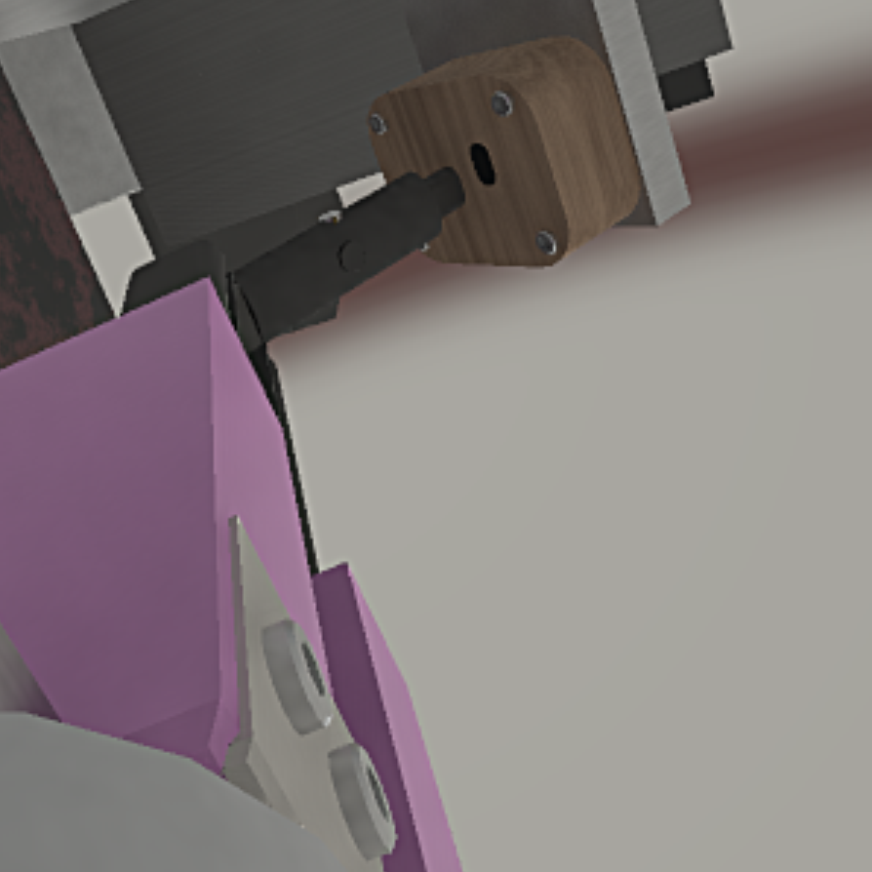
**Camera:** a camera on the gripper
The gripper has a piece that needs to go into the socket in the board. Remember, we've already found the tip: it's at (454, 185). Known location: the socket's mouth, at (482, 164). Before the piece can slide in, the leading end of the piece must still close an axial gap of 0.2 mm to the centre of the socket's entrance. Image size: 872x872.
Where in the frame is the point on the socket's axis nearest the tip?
(481, 165)
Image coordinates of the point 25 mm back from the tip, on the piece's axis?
(360, 242)
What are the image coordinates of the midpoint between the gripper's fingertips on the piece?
(204, 329)
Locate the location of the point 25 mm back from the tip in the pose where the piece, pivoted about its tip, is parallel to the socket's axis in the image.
(356, 242)
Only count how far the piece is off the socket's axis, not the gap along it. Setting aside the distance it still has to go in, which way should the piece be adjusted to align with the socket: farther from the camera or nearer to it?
Nearer
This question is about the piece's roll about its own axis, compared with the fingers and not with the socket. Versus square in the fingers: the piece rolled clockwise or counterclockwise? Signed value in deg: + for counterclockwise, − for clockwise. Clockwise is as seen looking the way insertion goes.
0
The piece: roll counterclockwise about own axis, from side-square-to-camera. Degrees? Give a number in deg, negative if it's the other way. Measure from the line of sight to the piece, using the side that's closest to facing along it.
-18
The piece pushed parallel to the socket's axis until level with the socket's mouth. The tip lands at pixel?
(454, 185)
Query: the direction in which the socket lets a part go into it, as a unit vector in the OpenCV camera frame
[0.80, -0.45, 0.41]
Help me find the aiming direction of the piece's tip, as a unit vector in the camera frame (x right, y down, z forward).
[0.78, -0.45, 0.44]
